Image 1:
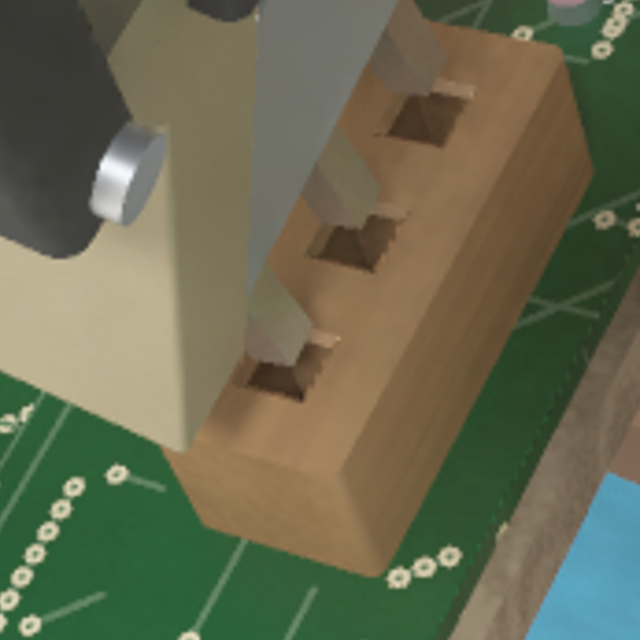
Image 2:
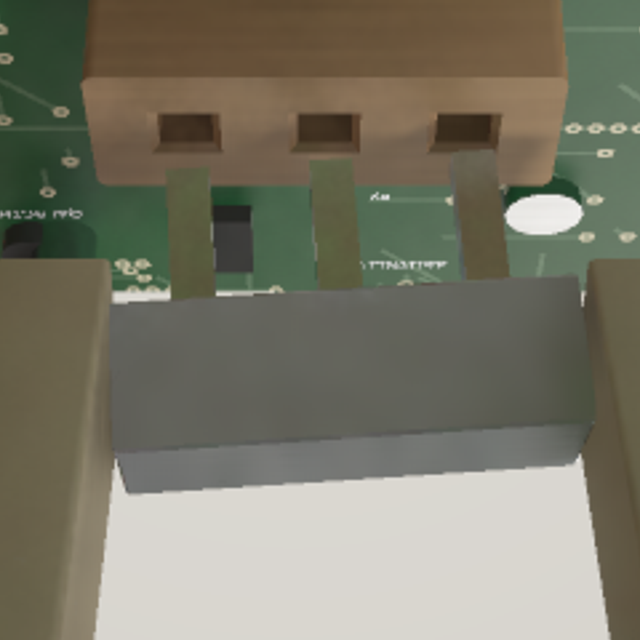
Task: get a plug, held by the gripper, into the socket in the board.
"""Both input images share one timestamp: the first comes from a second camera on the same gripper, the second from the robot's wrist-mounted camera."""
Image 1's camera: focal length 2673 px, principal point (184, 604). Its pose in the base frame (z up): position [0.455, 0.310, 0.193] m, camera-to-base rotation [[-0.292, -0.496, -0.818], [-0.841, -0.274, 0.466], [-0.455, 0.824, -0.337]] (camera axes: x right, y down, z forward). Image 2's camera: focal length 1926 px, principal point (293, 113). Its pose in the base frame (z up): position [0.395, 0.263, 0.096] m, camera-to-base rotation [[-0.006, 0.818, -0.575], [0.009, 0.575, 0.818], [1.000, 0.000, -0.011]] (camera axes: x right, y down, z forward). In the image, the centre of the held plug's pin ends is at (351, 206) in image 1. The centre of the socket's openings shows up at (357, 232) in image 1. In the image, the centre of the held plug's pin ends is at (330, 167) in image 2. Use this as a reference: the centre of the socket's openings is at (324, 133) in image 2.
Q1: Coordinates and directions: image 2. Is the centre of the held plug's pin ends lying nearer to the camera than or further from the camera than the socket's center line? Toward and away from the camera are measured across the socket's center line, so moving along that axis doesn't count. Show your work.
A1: Image 2: leading end at (330, 167), socket at (324, 133)
Image 1: leading end at (351, 206), socket at (357, 232)
Let g be the gap along the axis, d the offset away from image 2's camera, and s the offset to the right in image 2
s ≈ 0.5 mm
In image 2 it looks 2.9 mm out along the axis: 0.82 g + 0.57 d = 2.9
In image 1 it looks 0.3 mm across the axis (right is positive): -0.74 d - 0.68 s = 0.3
Solving: g = 4.1 mm, d = -0.9 mm
Answer: nearer
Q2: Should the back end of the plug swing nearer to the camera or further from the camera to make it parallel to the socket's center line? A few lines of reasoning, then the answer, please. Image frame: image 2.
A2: Leading end at (330, 167)
20 mm back along its center line: (348, 396)
If it were straight, that would be at (331, 380)
The difference has a component of 19.6 px further from the camera
At about 5.77 px/mm, that's 19.6 / 5.77 = 3.4 mm
Its back end leans asin(3.4 / 20) = 10° that way, so its leading end points nearer to the camera
Answer: nearer
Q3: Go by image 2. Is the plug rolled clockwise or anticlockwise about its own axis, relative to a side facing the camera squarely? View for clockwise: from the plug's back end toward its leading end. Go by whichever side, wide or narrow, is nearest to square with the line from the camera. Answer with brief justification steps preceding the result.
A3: Across its leading end, its midline runs from (167, 178) to (492, 157)
Square to the camera, that would run from (167, 181) to (493, 154)
So it's rolled about 3° clockwise
Answer: clockwise
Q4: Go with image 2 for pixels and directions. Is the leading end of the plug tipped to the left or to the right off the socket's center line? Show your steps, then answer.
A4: Leading end at (330, 167)
20 mm back along its center line: (348, 396)
If it were straight, that would be at (331, 380)
The difference has a component of 17.3 px to the right
At about 12.61 px/mm, that's 17.3 / 12.61 = 1.4 mm
Its back end leans asin(1.4 / 20) = 4° that way, so its leading end points to the left
Answer: left
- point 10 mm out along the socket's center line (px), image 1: (323, 147)
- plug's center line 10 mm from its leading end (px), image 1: (292, 122)
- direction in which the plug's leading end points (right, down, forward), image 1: [0.46, 0.48, 0.75]
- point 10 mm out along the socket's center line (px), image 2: (324, 232)
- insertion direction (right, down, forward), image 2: [0.01, -0.82, 0.57]
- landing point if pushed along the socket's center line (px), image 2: (330, 127)
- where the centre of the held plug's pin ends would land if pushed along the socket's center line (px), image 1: (365, 240)
